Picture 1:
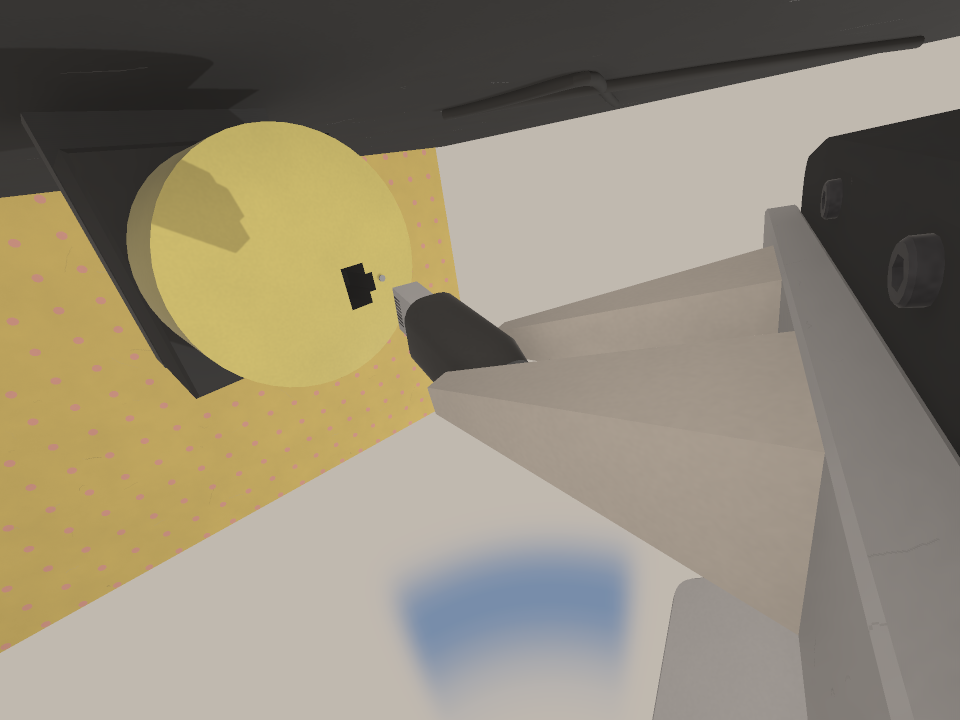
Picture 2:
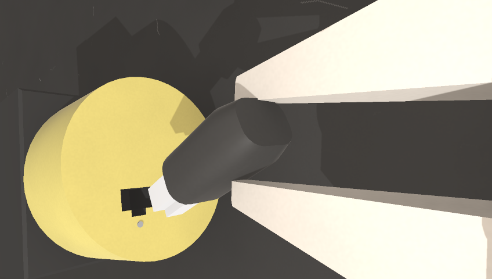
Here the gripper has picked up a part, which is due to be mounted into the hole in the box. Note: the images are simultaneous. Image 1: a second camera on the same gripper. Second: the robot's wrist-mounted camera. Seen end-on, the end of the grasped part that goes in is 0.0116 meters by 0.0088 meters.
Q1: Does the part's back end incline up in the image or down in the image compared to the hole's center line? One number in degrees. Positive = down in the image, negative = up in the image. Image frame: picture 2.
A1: -16
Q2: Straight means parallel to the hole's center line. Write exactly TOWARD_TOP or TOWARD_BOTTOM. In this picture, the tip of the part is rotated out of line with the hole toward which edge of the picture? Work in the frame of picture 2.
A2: TOWARD_BOTTOM
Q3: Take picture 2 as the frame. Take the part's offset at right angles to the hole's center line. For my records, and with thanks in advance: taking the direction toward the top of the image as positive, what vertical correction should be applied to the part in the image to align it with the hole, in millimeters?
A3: +1.0 mm
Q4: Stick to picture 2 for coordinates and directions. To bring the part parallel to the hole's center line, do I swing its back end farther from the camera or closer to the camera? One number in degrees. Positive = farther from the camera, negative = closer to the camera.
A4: 9
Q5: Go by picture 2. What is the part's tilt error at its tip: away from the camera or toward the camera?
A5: The tip is off by 9° away from the camera.
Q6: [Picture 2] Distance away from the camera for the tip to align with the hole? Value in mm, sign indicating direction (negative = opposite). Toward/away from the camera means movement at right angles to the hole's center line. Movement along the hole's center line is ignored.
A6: 3.2
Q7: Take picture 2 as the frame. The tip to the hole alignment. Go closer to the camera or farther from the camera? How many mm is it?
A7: 3.2 mm farther
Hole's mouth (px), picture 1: (357, 286)
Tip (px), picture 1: (407, 305)
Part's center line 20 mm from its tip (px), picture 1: (443, 337)
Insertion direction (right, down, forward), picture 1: [-0.73, -0.22, 0.64]
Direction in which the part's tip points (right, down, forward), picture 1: [-0.53, -0.46, 0.71]
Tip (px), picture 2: (169, 197)
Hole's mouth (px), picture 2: (137, 198)
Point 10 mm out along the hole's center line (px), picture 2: (155, 195)
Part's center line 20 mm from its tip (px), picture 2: (203, 170)
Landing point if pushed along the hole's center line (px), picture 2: (129, 202)
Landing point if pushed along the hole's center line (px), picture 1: (363, 295)
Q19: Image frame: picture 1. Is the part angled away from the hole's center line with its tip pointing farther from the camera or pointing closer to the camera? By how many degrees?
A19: 11 degrees farther
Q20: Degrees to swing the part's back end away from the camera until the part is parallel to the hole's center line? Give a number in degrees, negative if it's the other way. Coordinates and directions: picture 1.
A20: 11
